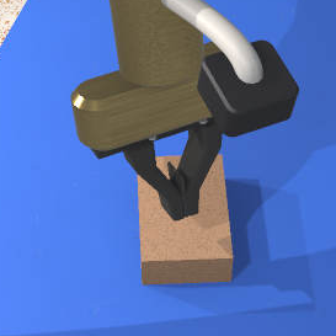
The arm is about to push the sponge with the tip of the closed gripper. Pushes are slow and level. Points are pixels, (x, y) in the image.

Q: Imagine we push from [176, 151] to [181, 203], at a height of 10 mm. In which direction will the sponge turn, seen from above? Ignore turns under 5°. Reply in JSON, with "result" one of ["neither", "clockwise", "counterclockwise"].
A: {"result": "neither"}
